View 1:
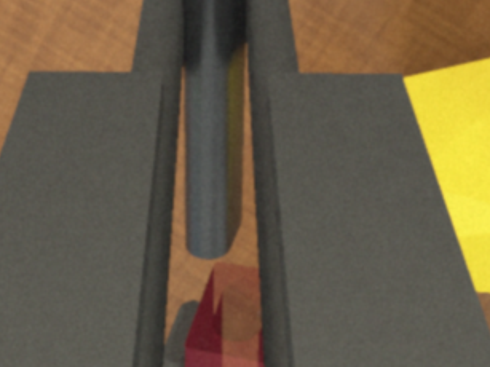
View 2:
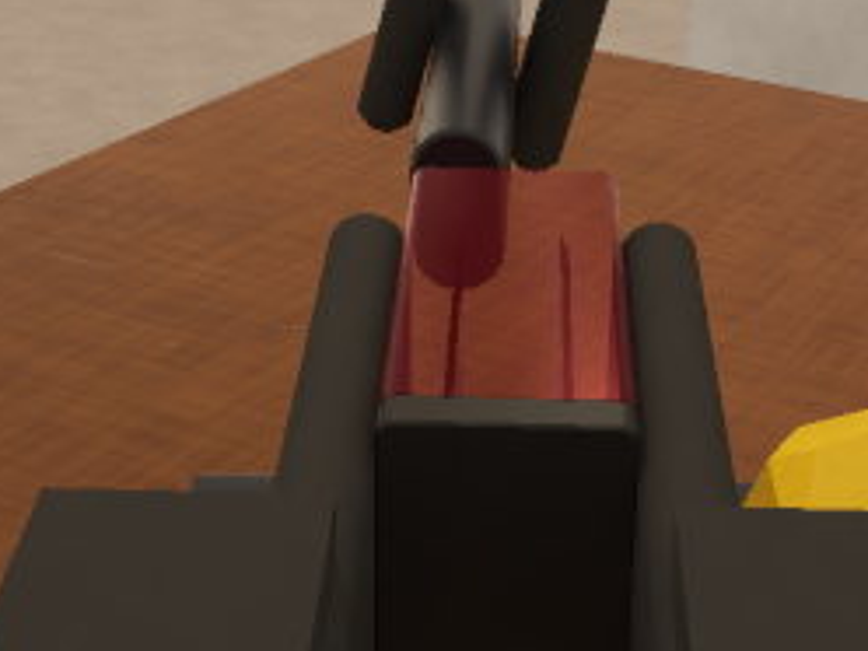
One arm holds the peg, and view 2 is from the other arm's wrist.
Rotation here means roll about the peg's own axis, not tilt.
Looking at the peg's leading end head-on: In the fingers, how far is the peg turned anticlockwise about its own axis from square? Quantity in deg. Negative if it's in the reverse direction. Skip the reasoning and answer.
+16.2
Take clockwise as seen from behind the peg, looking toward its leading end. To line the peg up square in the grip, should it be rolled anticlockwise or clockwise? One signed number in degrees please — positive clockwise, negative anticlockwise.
-16.2
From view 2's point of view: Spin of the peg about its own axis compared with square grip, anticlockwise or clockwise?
anticlockwise
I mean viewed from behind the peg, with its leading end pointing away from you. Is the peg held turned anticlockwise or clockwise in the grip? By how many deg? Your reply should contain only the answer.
clockwise, 16.2°
